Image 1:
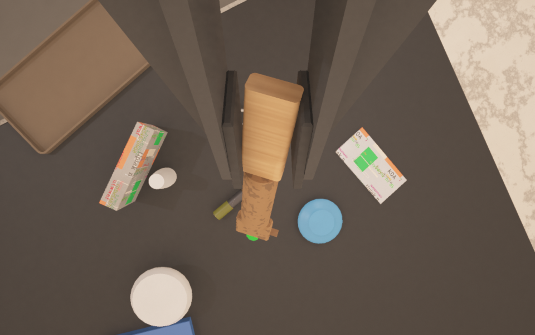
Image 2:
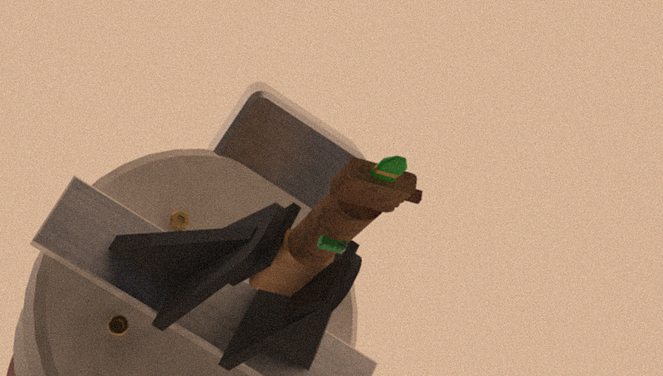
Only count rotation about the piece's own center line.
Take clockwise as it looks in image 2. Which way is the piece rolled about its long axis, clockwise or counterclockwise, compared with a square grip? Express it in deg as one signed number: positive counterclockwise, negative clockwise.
17
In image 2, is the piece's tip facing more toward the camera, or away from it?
Toward
